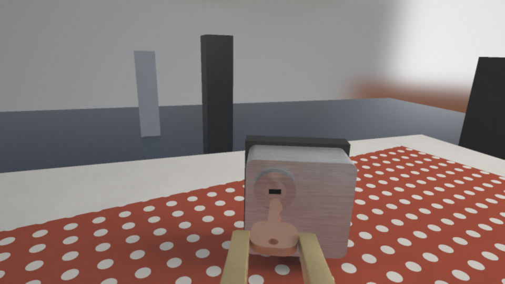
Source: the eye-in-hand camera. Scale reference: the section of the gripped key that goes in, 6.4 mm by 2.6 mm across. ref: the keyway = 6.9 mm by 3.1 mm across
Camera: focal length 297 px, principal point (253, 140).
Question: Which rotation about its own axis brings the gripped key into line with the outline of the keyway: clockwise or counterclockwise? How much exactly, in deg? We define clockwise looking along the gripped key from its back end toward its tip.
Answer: 0°

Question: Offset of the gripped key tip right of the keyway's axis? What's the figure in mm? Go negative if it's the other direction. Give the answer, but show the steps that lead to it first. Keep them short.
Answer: Tip at (276, 200), keyway at (274, 191)
Gap along the axis ≈ 10.6 mm
Pushed straight in, it lands at (276, 191)
Its miss has a component of 1.2 px right
Scale that way ≈ 1.8 px/mm
Offset = 1.2 / 1.8 = 0.7 mm
So: +0.7

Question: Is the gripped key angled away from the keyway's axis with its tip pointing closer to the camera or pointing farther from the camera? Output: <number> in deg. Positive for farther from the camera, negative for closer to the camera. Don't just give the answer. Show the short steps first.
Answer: If it were straight, the gripped key would be seen about 28° from end-on
It's seen about 26° from end-on
Its back end leans 28 - 26 = 2° closer to the camera, so its tip points farther from the camera
So: +2

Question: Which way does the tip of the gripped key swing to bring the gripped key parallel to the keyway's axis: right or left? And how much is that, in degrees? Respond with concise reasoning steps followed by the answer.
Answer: Tip at (276, 200)
30 mm back along its center line: (274, 232)
If it were straight, that would be at (278, 234)
The difference has a component of 4.1 px left
At about 2.35 px/mm, that's 4.1 / 2.35 = 1.7 mm
Its back end leans asin(1.7 / 30) = 3° that way, so its tip points right
So: 3° left
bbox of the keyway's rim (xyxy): [268, 188, 281, 194]
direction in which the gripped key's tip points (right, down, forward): [0.11, -0.26, 0.96]
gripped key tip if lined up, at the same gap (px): (275, 200)
